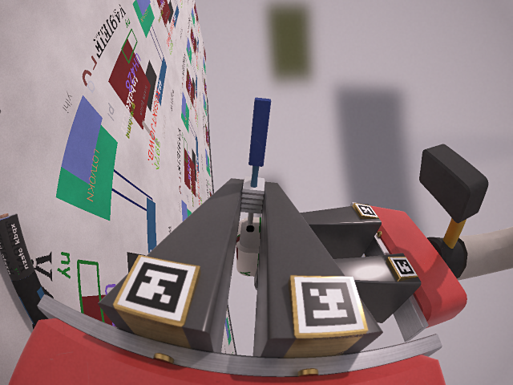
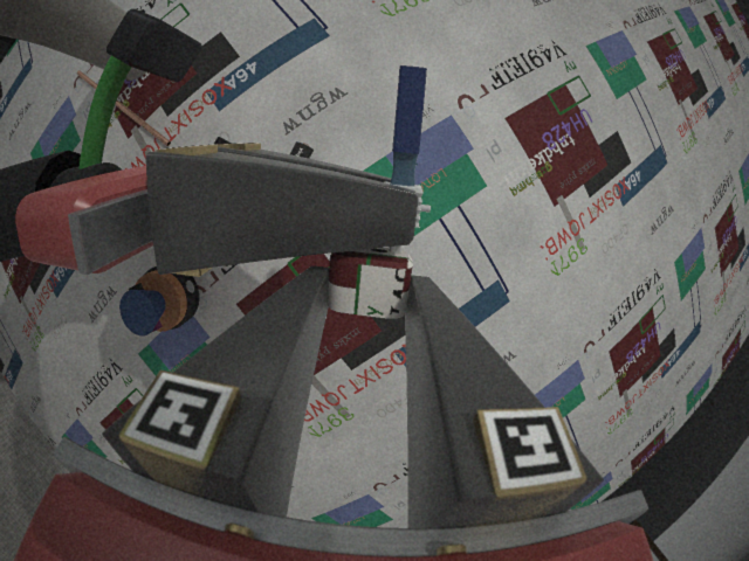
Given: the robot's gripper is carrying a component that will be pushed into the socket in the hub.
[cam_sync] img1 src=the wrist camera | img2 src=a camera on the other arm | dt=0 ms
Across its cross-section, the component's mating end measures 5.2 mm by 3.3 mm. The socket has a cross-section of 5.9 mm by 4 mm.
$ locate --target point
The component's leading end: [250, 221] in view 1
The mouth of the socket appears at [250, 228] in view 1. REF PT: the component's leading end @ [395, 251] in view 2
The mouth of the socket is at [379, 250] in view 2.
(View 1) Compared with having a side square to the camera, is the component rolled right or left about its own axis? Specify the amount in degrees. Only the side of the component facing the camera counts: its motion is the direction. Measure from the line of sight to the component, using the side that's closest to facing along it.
Hard to tell from this view: somewhere between 19° left and 22° right. I'd look again from closer, or from another side.

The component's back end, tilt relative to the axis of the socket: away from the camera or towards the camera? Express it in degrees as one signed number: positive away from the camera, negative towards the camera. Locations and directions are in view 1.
-1

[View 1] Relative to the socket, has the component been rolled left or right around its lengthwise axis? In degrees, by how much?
left, 1°

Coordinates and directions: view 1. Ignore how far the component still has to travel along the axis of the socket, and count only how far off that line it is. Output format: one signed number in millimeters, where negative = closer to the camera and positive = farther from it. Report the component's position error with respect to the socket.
6.3

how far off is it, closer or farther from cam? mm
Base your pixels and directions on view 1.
farther, 6.3 mm

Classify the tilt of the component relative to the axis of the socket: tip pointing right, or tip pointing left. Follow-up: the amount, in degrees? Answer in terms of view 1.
left, 3°

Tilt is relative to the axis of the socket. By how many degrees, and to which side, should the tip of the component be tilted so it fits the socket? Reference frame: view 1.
3° to the right

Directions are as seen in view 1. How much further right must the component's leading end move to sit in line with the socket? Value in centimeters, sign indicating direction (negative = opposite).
0.02

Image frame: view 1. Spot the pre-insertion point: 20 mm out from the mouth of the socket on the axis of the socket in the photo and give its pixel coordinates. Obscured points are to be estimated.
[251, 198]

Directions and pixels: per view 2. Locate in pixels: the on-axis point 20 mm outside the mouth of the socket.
[385, 199]

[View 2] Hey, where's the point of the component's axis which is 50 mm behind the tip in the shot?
[408, 120]

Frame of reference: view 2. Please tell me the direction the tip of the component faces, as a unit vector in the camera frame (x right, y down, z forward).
[-0.08, 0.91, 0.40]

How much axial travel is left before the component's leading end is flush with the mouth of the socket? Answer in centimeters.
0.03 cm

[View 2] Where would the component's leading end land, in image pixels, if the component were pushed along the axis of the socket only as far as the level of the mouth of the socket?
[395, 252]

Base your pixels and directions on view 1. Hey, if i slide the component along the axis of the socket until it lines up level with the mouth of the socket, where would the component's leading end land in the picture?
[250, 221]
